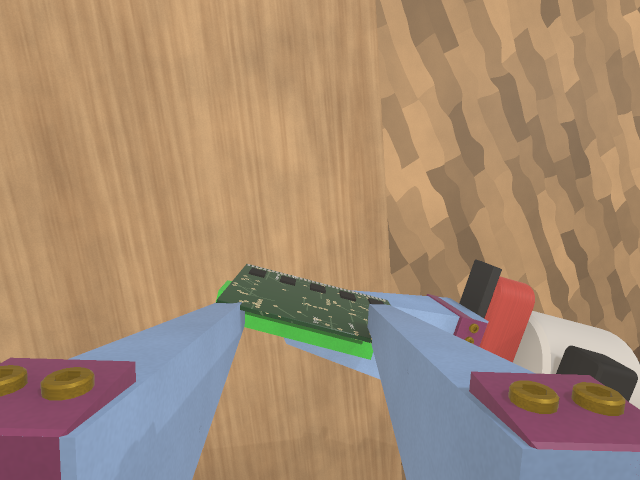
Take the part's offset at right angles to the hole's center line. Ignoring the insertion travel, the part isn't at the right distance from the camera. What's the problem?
It's too close to the camera.

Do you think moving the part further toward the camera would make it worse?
Yes

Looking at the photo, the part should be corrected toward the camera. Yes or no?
No

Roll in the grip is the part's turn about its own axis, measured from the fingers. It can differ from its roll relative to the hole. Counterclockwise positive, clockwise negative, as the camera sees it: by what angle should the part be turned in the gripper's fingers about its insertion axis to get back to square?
13°

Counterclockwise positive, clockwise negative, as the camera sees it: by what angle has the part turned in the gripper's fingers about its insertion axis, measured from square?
-13°

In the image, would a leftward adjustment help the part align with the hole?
Yes
